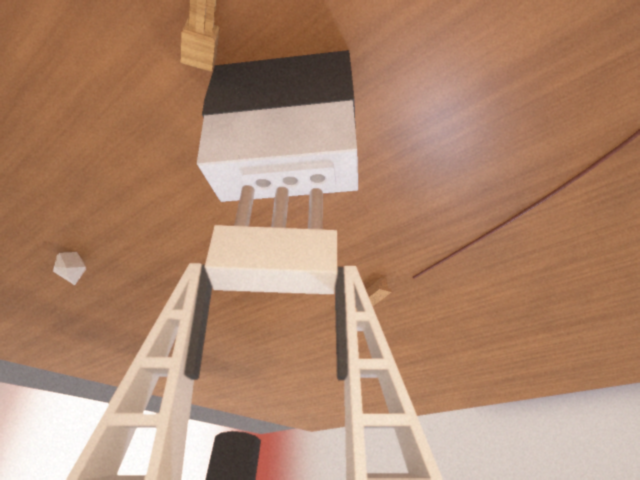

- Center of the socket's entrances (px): (290, 182)
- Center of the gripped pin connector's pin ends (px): (282, 191)
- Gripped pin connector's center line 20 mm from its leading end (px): (277, 236)
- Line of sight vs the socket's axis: 54°
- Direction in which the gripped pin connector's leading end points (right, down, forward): [0.02, -0.80, 0.60]
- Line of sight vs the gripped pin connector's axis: 46°
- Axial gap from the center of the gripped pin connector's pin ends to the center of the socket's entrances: 21.0 mm
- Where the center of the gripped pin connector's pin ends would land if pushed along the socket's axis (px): (283, 144)

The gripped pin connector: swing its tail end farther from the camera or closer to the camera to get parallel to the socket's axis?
Farther

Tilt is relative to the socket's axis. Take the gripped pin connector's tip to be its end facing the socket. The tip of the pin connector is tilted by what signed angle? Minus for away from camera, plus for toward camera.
-10°

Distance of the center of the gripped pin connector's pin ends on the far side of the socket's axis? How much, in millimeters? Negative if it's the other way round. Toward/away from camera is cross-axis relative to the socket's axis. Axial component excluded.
-23.5

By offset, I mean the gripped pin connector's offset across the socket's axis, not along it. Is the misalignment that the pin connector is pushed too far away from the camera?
No

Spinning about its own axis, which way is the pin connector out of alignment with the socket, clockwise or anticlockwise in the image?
It's out clockwise.

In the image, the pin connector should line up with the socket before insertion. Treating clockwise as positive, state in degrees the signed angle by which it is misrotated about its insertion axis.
+9°

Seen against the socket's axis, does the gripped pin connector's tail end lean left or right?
Left

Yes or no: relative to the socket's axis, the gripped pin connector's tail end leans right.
No

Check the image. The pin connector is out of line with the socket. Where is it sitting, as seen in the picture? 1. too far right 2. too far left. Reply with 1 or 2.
2

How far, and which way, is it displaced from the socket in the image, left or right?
2.9 mm left
